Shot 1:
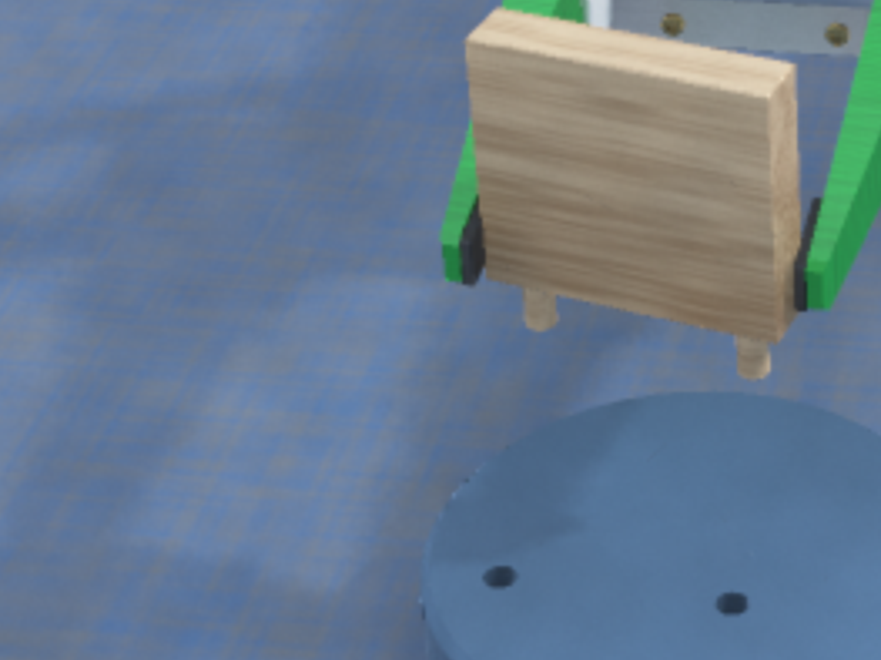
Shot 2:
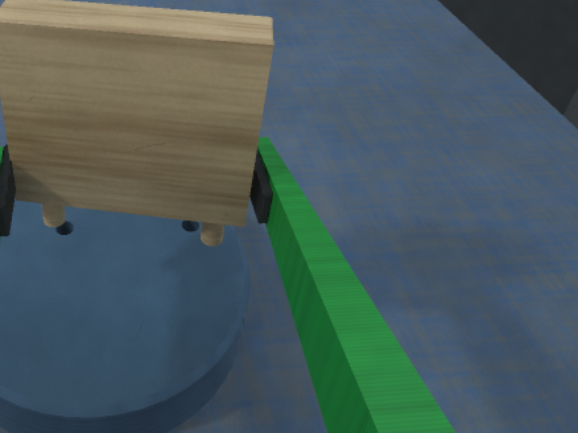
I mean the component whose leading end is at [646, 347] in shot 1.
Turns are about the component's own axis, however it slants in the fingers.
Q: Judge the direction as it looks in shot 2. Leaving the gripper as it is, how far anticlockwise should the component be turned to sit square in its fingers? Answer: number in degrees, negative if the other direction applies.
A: 12.9

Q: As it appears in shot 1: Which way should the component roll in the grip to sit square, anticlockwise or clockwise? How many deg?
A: 12.9° anticlockwise

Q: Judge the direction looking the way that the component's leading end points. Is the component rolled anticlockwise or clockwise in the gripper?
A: clockwise
